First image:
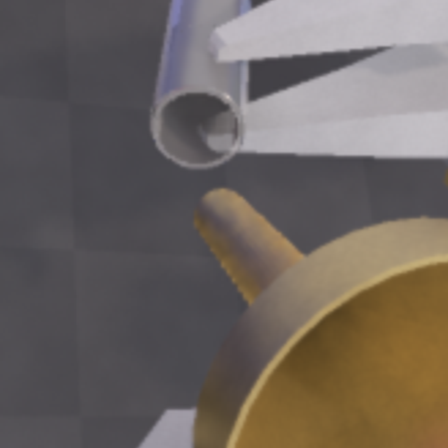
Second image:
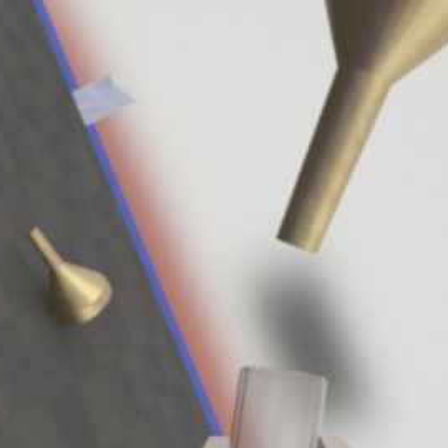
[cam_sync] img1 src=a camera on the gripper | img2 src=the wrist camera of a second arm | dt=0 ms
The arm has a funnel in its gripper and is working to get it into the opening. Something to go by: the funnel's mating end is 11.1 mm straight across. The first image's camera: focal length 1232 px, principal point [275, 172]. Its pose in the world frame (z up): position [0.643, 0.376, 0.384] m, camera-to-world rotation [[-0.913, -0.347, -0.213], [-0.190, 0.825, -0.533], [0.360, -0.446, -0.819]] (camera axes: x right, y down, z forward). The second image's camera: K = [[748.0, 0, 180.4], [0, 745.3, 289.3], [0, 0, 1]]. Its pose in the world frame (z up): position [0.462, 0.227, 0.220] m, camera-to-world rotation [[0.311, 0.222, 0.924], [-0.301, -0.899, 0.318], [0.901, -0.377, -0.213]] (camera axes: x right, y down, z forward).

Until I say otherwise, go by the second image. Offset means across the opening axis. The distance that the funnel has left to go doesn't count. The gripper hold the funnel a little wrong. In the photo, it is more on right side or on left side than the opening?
Left side

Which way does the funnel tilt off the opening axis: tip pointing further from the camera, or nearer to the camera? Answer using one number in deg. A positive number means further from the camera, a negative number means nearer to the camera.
18.4

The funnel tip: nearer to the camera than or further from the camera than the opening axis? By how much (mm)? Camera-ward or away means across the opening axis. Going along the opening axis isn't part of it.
5.2 mm nearer

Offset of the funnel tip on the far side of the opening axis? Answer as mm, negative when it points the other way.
-5.2

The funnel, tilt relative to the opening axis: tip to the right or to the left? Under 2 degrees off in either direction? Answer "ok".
left

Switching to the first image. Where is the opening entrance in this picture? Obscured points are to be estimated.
[197, 128]

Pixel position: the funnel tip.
[219, 214]

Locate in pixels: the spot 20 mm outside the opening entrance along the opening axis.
[191, 187]

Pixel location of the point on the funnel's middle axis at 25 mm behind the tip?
[273, 275]

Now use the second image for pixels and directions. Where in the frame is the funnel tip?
[296, 246]

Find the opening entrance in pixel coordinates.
[283, 373]

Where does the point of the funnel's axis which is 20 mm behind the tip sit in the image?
[334, 151]

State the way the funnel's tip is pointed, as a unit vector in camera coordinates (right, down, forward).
[-0.35, 0.92, 0.17]

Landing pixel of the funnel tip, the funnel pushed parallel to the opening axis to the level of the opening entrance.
[280, 370]

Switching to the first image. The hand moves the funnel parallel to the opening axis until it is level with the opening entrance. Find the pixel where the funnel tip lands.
[225, 137]

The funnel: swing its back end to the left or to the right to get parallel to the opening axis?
left

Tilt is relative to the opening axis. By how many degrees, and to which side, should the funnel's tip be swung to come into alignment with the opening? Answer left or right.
19.4 degrees, right
